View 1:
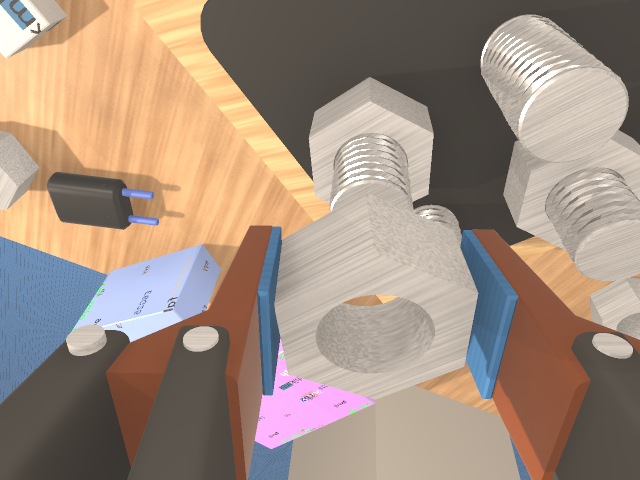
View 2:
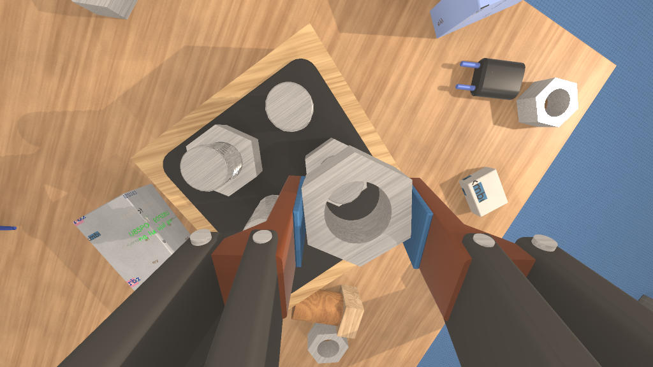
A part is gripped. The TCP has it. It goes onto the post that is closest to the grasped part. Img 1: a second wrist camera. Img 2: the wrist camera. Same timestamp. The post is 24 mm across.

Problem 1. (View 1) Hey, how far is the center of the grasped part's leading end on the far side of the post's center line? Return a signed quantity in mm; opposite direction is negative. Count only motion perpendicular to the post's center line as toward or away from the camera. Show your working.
View 1: leading end at (367, 270), post at (370, 216)
View 2: leading end at (352, 195), post at (342, 183)
Let g be the gap along the axis, d the offset away from view 1's camera, and s the offset to the right in view 1
s ≈ -0.9 mm
In view 1 it looks 13.1 mm out along the axis: 0.6 g + 0.8 d = 13.1
In view 2 it looks 6.6 mm out along the axis: 0.27 g - 0.85 d - 0.45 s = 6.6
Solving: g = 22.2 mm, d = -0.2 mm
Final answer: -0.2
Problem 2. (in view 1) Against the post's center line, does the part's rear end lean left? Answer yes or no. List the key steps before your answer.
Leading end at (367, 270)
20 mm back along its center line: (374, 335)
If it were straight, that would be at (366, 338)
The difference has a component of 8.0 px right
At about 4.91 px/mm, that's 8.0 / 4.91 = 1.6 mm
Its rear end leans asin(1.6 / 20) = 5° that way, so its leading end points left
Final answer: No
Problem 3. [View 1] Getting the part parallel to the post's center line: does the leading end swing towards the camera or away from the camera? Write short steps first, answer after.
If it were straight, the part would be seen about 44° from end-on
It's seen about 42° from end-on
Its rear end leans 44 - 42 = 2° towards the camera, so its leading end points away from the camera
Final answer: Towards
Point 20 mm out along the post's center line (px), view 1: (370, 265)
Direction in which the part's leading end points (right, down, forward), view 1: [0.01, -0.61, 0.79]
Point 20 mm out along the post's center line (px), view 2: (349, 193)
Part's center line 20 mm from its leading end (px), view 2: (357, 213)
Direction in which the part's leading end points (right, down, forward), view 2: [0.00, -0.27, 0.96]
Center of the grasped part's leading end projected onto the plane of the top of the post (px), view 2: (344, 183)
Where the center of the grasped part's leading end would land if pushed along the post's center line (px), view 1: (367, 215)
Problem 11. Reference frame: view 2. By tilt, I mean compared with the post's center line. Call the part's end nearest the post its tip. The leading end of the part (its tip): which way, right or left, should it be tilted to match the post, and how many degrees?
Left, 5°
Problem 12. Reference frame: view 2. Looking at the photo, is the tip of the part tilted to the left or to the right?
To the right.
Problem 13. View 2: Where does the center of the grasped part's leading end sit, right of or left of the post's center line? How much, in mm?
Right, 0.9 mm
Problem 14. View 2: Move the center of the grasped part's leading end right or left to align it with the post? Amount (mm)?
Left, 0.9 mm
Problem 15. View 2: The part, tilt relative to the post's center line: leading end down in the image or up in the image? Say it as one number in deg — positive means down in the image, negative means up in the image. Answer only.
-3
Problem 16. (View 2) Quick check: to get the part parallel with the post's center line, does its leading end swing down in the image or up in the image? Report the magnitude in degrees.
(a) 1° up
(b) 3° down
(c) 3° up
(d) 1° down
b
